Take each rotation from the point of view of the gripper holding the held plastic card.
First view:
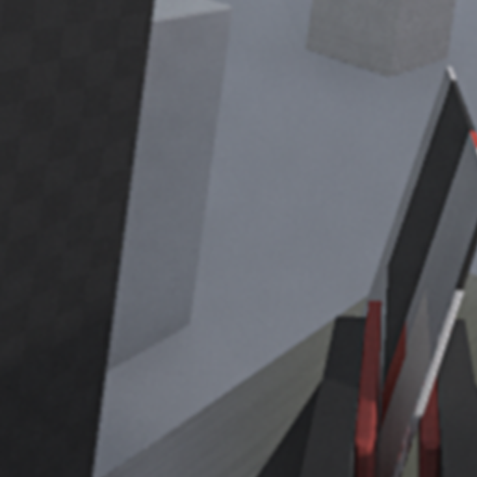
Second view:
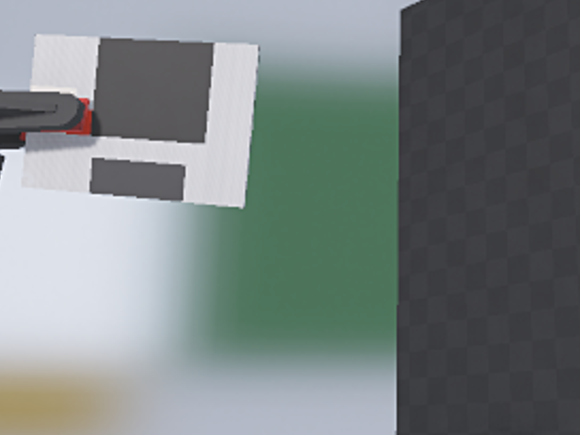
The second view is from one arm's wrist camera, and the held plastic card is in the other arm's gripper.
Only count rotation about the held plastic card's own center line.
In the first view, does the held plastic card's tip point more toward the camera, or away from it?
away
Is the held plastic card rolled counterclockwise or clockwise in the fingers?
clockwise
